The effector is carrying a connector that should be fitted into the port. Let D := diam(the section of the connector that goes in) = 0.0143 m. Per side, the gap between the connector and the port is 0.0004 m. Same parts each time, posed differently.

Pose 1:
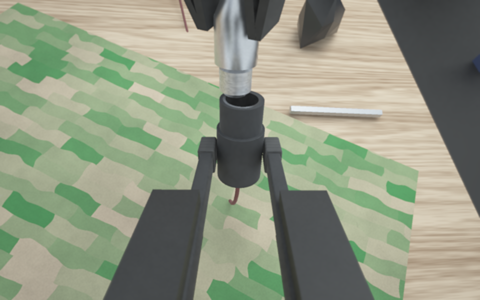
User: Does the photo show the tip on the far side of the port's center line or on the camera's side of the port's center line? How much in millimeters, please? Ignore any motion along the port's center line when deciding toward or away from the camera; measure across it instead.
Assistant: far side, 2.3 mm
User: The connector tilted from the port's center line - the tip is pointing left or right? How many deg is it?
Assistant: 0°
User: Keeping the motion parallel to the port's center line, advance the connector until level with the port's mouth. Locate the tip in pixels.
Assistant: [235, 96]

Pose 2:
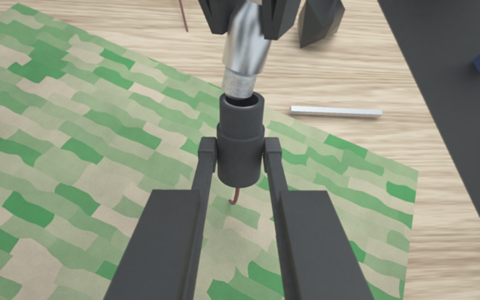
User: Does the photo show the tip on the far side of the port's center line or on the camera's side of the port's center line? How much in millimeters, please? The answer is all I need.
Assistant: far side, 2.2 mm
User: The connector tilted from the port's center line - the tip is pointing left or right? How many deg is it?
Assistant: left, 11°
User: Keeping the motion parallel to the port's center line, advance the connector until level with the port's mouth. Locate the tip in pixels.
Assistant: [235, 96]

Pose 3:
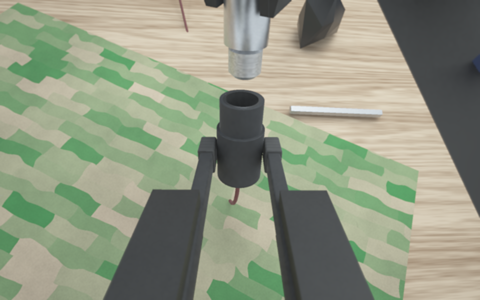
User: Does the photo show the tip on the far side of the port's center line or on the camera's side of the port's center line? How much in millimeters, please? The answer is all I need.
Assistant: far side, 3.7 mm
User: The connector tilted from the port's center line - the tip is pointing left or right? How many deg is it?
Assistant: 0°
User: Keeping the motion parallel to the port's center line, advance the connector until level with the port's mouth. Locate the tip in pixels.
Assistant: [243, 95]

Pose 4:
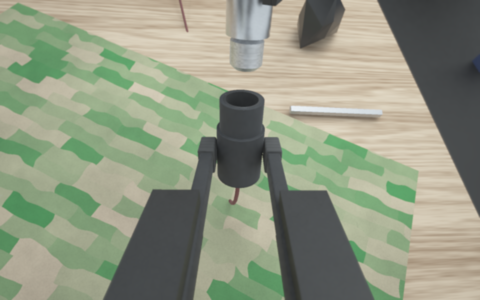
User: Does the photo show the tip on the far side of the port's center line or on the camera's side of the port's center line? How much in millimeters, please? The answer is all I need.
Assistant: far side, 5.6 mm
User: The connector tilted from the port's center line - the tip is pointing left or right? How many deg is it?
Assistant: left, 1°
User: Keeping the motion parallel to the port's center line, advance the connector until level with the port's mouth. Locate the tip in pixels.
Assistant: [244, 93]

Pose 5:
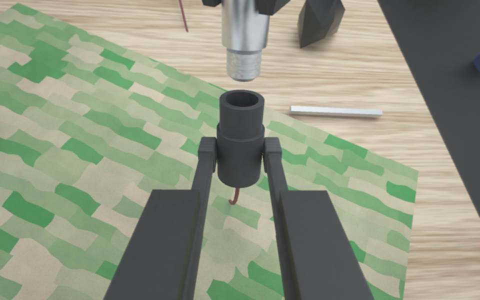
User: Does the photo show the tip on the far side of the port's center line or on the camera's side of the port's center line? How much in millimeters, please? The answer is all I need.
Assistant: 0.0 mm
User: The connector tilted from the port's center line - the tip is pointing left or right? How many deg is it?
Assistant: 0°
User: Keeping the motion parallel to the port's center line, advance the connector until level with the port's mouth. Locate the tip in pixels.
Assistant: [242, 99]

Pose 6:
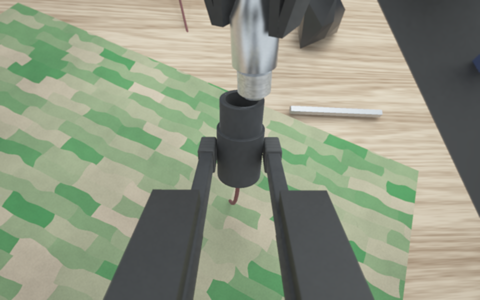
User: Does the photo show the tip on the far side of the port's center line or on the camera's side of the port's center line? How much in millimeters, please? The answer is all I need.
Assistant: camera's side, 3.1 mm
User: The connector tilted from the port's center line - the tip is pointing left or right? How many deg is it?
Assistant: right, 3°
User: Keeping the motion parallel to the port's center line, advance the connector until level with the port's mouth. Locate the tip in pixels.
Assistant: [253, 102]

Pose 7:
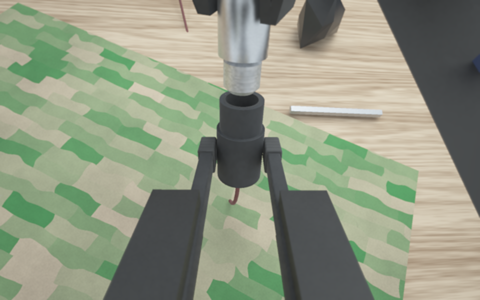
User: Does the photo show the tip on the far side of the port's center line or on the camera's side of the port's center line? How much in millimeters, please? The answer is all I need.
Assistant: camera's side, 11.8 mm
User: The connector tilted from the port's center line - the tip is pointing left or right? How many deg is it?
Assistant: 0°
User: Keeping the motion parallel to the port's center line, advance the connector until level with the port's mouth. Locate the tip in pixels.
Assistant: [240, 111]

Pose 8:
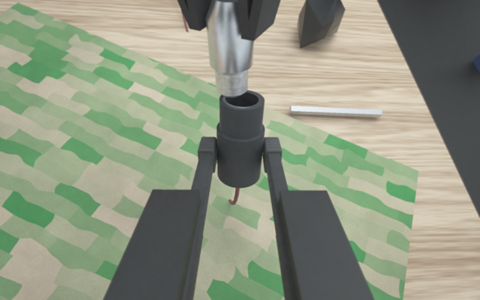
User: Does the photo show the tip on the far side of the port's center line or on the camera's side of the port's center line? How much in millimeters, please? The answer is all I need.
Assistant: far side, 2.6 mm
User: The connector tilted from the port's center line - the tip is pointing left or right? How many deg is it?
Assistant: right, 2°
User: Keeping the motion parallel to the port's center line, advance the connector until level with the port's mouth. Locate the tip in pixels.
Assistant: [232, 96]
